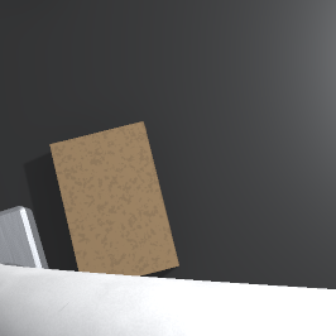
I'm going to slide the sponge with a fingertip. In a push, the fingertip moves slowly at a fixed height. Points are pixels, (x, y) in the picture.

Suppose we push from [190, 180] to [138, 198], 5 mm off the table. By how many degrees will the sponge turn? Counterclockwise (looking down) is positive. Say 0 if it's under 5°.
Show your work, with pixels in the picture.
In the picture, it goes mostly left.
The center of mass is at [115, 205].
The push's line passes through the center of mass.
Pushing left, through the center of mass, slides it with almost no turn.
Answer: 0
